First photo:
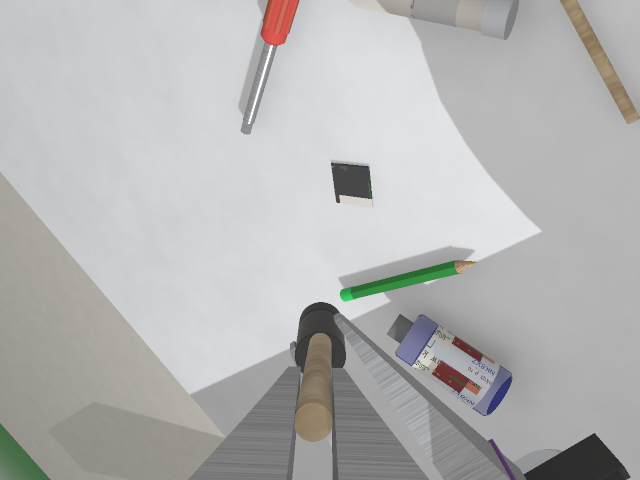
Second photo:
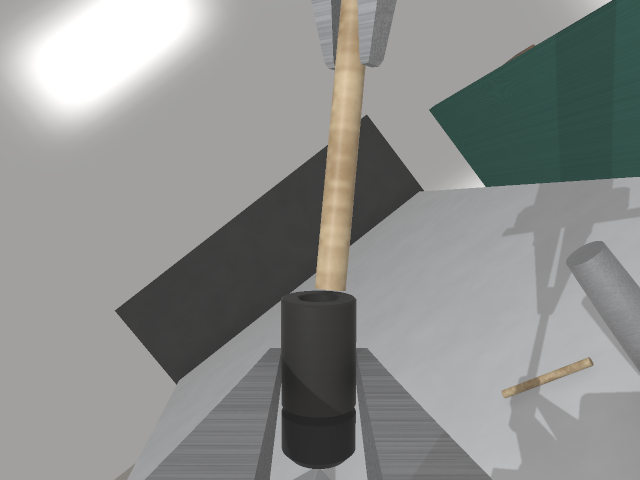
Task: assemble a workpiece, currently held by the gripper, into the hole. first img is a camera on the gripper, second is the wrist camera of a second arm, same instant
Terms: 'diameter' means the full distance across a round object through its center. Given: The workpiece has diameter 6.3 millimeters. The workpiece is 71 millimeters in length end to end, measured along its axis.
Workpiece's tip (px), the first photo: (320, 343)
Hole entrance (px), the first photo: (320, 356)
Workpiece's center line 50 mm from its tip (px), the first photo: (316, 389)
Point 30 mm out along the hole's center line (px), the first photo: (319, 404)
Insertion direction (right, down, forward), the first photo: [0.01, -0.16, 0.99]
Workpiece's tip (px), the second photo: (330, 289)
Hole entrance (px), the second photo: (318, 297)
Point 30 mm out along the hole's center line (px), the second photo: (318, 144)
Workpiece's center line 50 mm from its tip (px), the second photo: (351, 50)
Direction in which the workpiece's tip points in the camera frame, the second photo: [-0.09, 0.99, -0.06]
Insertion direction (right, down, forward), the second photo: [0.00, 1.00, 0.09]
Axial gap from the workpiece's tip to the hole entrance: 1 mm
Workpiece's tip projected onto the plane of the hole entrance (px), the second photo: (330, 293)
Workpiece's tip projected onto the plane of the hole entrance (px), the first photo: (320, 342)
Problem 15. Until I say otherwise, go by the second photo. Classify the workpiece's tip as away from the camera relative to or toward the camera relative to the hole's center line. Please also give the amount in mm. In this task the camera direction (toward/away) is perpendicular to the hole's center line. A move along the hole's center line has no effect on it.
Away, 4 mm
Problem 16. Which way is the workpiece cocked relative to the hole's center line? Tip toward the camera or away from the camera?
Toward
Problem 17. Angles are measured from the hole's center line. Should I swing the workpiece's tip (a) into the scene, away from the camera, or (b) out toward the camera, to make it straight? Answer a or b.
a
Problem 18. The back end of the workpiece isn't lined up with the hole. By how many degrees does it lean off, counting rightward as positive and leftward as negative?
+5°
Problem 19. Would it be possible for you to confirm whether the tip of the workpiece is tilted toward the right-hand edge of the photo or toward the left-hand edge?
It is tilted toward the left-hand edge.
